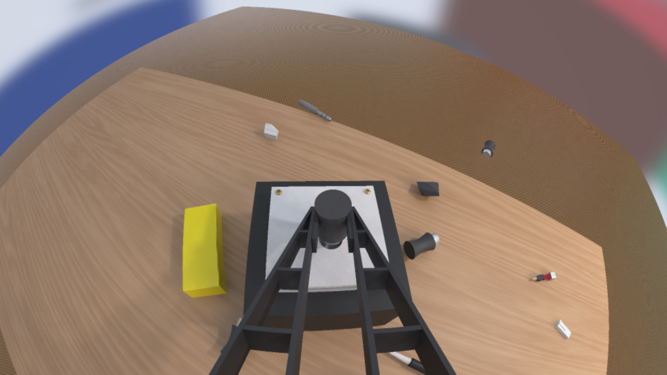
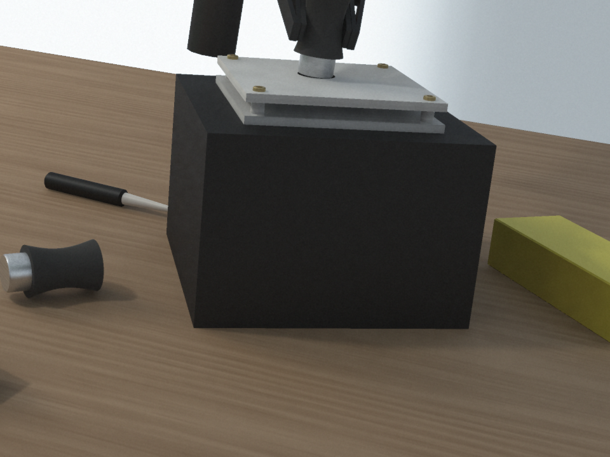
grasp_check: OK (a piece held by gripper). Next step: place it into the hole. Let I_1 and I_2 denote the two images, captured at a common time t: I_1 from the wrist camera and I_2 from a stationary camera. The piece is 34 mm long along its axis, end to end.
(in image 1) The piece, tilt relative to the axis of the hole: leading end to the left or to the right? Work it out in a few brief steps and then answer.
Leading end at (332, 235)
30 mm back along its center line: (332, 208)
If it were straight, that would be at (336, 208)
The difference has a component of 3.4 px to the left
At about 1.84 px/mm, that's 3.4 / 1.84 = 1.8 mm
Its tail end leans asin(1.8 / 30) = 3° that way, so its leading end points to the right
Answer: Right
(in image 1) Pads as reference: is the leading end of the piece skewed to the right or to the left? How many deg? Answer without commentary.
Left, 1 degree
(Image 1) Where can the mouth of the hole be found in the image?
(330, 238)
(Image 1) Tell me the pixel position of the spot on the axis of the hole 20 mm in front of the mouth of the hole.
(333, 222)
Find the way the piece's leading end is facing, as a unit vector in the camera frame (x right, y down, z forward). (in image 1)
[-0.02, 0.64, 0.77]
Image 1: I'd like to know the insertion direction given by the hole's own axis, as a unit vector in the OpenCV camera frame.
[-0.08, 0.63, 0.77]
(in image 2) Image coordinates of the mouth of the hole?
(316, 74)
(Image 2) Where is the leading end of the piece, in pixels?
(315, 74)
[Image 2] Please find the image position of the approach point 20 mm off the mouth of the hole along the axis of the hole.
(321, 24)
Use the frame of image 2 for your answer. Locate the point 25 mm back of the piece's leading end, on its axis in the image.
(325, 10)
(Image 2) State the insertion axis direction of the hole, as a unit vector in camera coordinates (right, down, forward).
[-0.10, 0.95, 0.31]
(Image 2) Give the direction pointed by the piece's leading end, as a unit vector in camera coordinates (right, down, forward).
[-0.16, 0.94, 0.30]
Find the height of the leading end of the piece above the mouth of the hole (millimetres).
0.5 mm
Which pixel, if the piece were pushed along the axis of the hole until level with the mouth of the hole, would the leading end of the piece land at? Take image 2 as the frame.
(315, 75)
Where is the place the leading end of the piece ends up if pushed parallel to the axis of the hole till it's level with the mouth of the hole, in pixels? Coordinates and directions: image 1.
(332, 236)
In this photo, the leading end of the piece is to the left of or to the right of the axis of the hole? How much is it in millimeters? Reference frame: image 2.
Left, 0.5 mm
